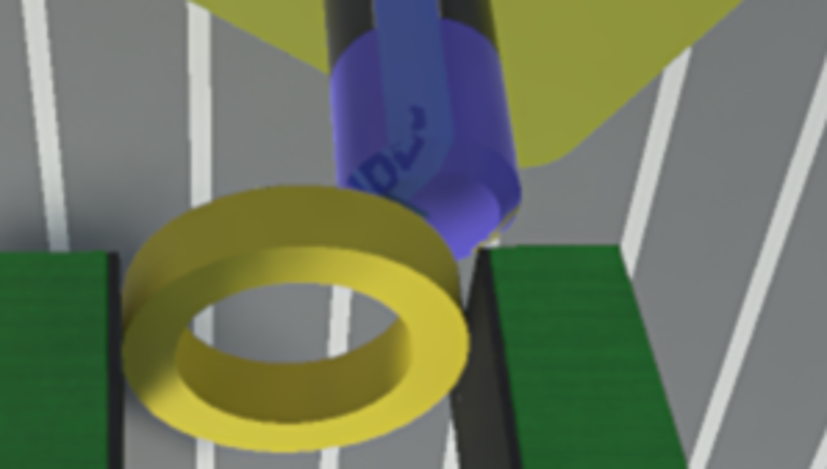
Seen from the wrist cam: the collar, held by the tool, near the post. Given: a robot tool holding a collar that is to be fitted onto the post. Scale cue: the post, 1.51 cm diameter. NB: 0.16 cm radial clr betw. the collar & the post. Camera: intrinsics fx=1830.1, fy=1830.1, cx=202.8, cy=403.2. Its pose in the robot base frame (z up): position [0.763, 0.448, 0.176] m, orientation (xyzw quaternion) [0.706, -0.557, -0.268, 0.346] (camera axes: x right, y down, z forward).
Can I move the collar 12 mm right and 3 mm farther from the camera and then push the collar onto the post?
No. Swing the collar's tail end 3.3° closer to the camera, pivoting on its leading end. Then make that move, and push it straight on.
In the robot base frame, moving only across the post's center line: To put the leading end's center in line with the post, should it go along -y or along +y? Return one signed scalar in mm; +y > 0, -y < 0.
-12
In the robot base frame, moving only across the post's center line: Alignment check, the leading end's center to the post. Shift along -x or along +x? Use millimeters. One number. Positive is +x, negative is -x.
1
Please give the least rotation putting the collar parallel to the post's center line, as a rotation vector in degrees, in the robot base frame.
[-1, 3, 0]
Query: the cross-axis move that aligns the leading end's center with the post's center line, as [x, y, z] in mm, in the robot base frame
[1.2, -12.0, 0.0]
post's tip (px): (431, 220)
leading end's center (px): (291, 294)
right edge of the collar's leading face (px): (460, 279)
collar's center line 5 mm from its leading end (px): (293, 345)
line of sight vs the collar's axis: 51.9°
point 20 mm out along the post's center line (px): (454, 413)
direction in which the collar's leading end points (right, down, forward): [-0.01, -0.82, 0.57]
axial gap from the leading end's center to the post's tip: 9 mm
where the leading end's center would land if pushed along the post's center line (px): (286, 206)
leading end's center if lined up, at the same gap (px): (442, 307)
